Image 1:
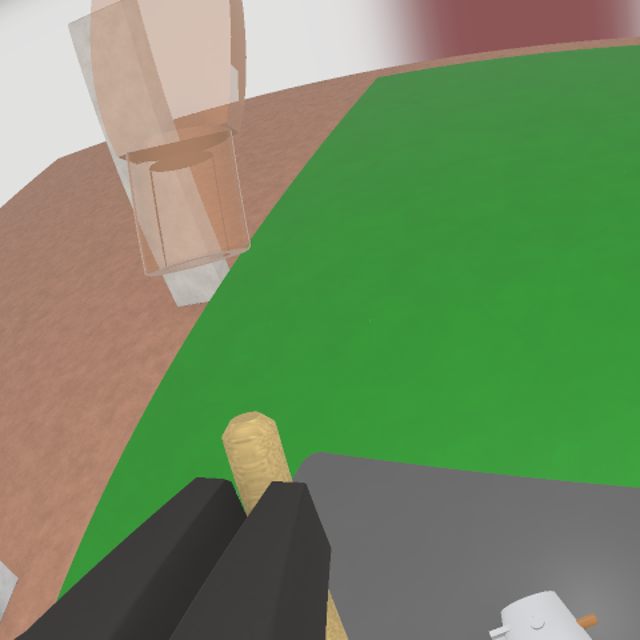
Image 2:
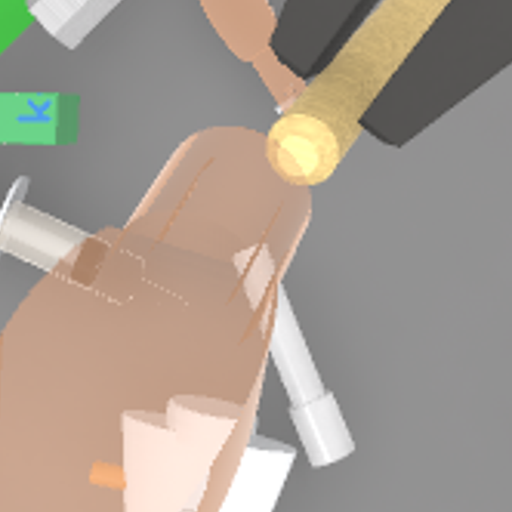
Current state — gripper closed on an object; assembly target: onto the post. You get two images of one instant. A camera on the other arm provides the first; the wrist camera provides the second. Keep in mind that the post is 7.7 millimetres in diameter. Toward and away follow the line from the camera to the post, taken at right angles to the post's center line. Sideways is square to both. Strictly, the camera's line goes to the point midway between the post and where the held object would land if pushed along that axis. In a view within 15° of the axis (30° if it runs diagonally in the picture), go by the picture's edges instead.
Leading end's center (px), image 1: (198, 262)
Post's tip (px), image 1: (245, 417)
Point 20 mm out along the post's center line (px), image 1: (209, 265)
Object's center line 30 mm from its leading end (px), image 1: (167, 23)
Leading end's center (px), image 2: (238, 193)
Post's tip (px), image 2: (297, 156)
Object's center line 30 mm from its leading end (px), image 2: (120, 405)
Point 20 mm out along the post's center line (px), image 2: (232, 240)
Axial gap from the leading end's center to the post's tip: 20.9 mm
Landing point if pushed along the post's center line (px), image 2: (307, 110)
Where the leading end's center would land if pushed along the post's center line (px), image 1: (238, 430)

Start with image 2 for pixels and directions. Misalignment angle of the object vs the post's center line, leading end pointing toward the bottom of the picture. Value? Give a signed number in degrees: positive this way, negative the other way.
-7

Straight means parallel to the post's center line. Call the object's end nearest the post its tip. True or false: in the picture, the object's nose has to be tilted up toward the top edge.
False

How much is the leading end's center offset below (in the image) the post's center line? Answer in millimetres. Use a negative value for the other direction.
-4.8

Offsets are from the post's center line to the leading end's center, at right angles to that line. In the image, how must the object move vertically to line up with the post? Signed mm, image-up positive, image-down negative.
-4.8 mm

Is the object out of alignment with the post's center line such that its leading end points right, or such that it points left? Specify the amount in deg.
0°

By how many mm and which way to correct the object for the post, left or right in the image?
1.7 mm left

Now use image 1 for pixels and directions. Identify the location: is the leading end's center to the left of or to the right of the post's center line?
Left

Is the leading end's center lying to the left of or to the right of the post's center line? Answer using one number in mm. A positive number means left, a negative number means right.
1.3
